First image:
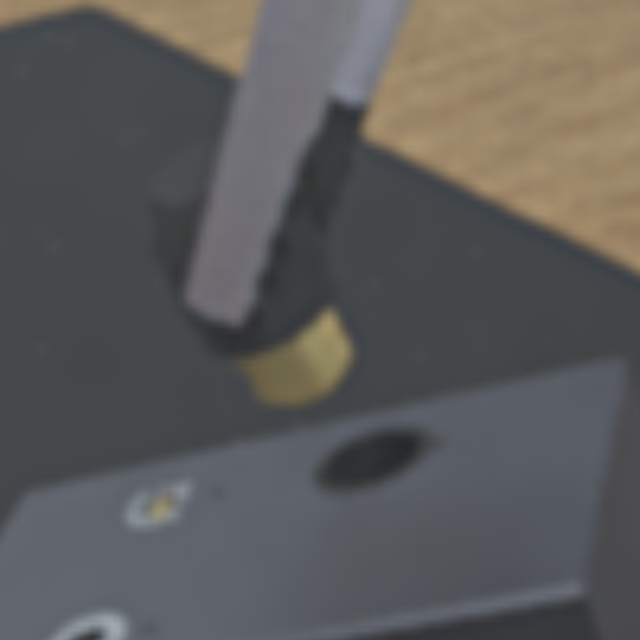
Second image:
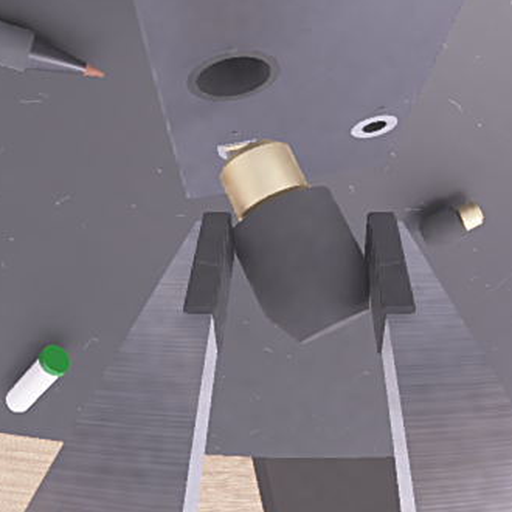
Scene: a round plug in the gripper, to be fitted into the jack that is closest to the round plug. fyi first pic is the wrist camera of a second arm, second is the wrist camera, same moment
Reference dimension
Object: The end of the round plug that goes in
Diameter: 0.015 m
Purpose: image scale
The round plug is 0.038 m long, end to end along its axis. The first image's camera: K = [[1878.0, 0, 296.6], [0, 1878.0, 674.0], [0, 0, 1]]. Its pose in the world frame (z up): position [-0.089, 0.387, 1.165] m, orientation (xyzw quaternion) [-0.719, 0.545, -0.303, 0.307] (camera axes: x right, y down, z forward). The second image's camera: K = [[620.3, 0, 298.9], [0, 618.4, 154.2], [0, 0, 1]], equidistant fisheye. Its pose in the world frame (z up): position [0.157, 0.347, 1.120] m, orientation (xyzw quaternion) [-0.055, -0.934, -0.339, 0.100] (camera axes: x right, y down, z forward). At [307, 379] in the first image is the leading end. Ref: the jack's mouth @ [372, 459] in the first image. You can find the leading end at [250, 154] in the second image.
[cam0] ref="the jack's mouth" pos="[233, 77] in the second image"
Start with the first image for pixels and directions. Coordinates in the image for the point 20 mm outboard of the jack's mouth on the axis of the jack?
[326, 341]
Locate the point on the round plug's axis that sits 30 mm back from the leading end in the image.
[221, 216]
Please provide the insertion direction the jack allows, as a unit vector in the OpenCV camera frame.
[0.35, 0.79, 0.51]
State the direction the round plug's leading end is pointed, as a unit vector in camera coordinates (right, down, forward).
[0.39, 0.63, 0.67]
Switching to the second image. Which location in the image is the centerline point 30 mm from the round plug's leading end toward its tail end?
[316, 289]
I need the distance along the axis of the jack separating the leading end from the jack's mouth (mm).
15.2 mm
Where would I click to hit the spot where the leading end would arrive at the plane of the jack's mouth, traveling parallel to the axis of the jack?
[236, 88]
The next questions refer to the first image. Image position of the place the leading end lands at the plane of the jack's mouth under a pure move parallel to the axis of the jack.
[342, 467]
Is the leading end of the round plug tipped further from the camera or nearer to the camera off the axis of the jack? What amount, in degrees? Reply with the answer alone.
further, 12°
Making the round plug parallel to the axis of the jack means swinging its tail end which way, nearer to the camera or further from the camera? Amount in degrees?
further, 12°
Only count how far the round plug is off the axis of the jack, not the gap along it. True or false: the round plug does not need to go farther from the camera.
True
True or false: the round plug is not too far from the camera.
False
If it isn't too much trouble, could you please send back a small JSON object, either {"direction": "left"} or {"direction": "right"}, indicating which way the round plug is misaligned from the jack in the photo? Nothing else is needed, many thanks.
{"direction": "left"}
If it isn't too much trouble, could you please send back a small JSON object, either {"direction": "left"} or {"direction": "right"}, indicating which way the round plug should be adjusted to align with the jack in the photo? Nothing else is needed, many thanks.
{"direction": "right"}
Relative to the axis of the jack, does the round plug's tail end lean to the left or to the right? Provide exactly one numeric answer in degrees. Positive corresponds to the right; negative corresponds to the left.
-5
